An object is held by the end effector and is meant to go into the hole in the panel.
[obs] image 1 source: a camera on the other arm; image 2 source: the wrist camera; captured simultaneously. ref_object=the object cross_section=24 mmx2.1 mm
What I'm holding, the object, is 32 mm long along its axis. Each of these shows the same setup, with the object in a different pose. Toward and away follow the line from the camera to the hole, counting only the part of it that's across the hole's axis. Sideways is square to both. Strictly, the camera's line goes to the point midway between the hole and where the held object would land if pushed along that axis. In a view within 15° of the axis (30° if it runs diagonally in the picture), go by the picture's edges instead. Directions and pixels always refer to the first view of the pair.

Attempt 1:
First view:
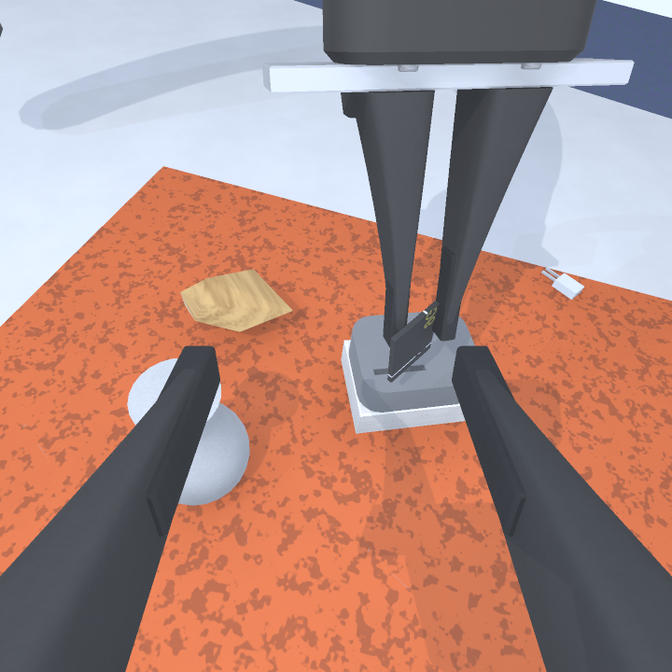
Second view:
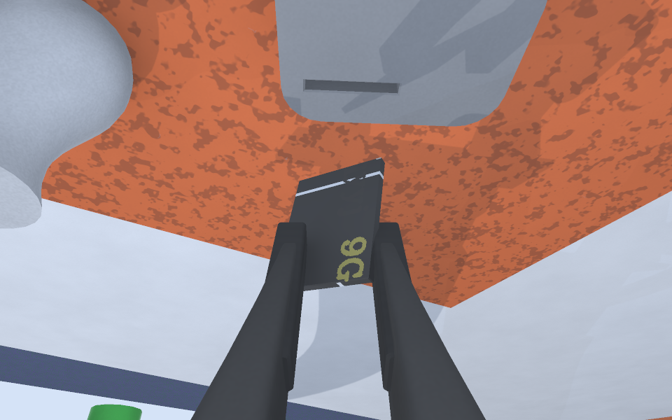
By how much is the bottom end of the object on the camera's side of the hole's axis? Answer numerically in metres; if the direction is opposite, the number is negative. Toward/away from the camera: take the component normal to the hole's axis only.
0.0104
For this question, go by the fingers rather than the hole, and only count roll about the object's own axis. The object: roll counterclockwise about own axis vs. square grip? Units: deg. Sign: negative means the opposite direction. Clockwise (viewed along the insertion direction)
30
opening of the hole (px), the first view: [400, 369]
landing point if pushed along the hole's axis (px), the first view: [399, 388]
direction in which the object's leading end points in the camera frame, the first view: [0.05, 0.55, 0.83]
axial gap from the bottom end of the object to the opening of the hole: 0.0206 m

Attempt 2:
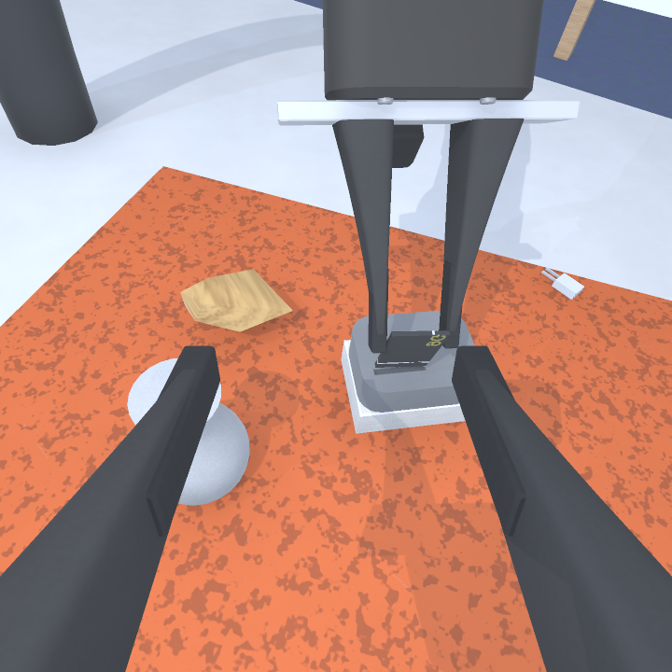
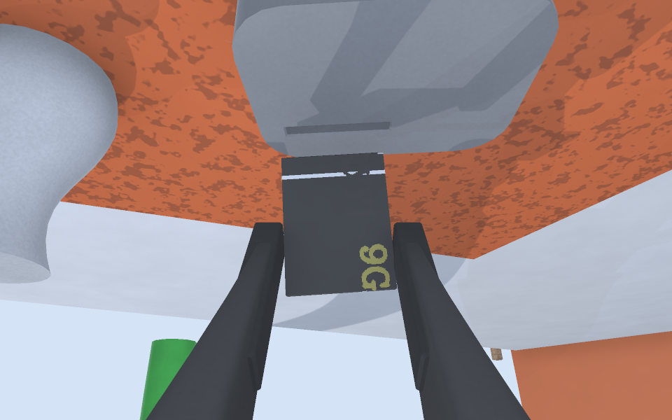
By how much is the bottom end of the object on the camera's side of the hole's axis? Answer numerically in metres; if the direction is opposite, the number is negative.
0.0023
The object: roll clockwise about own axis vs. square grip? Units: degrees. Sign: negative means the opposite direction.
1
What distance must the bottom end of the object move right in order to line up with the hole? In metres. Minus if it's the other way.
0.0005
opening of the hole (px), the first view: [400, 369]
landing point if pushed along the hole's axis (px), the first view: [397, 372]
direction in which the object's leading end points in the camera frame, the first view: [-0.14, 0.45, 0.88]
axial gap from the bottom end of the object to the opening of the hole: 0.0065 m

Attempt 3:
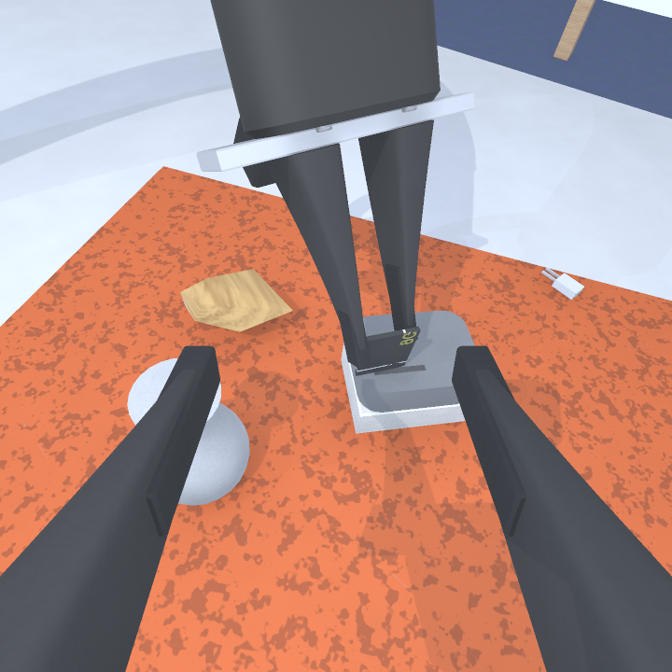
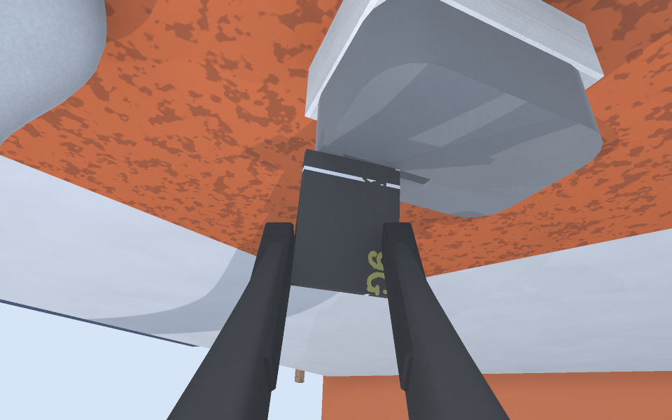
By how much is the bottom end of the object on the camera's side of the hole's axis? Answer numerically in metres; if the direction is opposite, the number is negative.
0.0039
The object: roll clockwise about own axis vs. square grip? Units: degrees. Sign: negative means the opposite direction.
17
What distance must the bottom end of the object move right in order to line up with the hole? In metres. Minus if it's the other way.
0.0091
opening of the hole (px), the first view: [400, 369]
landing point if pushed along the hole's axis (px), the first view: [379, 369]
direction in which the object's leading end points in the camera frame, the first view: [-0.09, 0.52, 0.85]
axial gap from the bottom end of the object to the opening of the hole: 0.0004 m
